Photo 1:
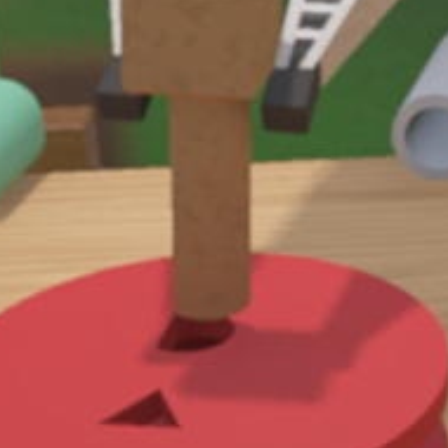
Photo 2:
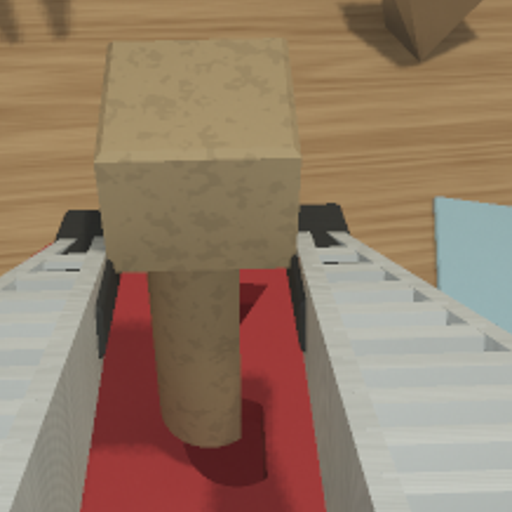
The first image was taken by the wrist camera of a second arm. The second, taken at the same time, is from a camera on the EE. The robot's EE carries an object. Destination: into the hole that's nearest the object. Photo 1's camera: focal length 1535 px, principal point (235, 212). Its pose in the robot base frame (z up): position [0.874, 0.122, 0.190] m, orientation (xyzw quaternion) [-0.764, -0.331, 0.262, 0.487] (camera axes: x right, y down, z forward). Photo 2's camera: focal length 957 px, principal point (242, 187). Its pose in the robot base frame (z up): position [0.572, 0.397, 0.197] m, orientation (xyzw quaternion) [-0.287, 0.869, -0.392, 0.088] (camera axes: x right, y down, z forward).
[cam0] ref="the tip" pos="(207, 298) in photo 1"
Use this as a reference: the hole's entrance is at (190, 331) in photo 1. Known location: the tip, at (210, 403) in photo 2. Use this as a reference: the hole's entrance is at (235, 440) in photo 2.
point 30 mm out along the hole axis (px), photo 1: (178, 208)
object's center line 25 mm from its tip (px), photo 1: (206, 195)
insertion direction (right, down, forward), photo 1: [0.08, 0.92, 0.39]
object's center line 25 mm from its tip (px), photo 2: (207, 320)
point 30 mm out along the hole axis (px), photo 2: (246, 346)
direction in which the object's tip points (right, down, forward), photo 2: [0.00, 0.73, 0.68]
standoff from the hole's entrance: 9.4 mm
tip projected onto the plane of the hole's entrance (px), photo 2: (208, 430)
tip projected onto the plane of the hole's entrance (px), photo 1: (211, 336)

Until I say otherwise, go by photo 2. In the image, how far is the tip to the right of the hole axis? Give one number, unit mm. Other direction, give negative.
-5.6

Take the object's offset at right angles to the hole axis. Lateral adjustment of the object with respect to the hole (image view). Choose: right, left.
Right

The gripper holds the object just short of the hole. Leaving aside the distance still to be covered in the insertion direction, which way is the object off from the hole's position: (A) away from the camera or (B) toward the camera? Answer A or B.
A

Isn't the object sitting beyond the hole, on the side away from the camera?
Yes

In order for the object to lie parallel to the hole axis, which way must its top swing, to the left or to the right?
right

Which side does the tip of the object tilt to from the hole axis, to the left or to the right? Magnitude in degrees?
4.3° right

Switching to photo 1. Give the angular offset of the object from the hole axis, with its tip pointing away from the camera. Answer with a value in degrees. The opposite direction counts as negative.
+1.4

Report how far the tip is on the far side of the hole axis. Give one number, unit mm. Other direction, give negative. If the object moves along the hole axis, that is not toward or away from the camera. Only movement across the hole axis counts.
-3.6

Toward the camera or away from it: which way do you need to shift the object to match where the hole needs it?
Away
